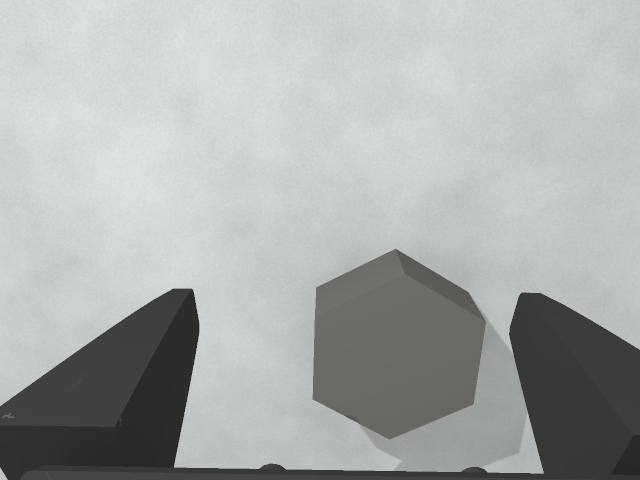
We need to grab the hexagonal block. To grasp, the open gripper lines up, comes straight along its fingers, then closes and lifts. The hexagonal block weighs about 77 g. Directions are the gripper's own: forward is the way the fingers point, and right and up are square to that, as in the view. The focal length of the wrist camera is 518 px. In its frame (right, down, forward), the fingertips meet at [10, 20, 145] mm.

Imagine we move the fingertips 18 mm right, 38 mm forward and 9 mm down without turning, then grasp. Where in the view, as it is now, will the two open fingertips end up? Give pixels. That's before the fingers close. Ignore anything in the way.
[275, 255] and [529, 258]

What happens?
It slips out as the fingers close.

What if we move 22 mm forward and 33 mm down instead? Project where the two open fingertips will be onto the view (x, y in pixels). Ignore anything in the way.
[222, 335] and [475, 338]

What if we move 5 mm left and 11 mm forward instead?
[187, 282] and [484, 285]
